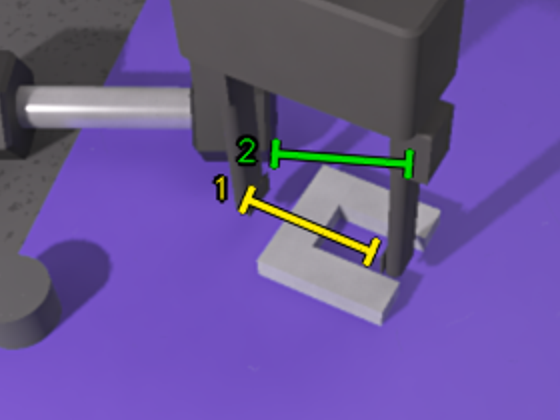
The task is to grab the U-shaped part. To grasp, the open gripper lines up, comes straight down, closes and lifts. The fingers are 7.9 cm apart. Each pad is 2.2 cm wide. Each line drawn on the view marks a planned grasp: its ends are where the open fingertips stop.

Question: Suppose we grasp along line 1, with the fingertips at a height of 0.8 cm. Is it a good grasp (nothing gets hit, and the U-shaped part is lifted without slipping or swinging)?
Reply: Yes
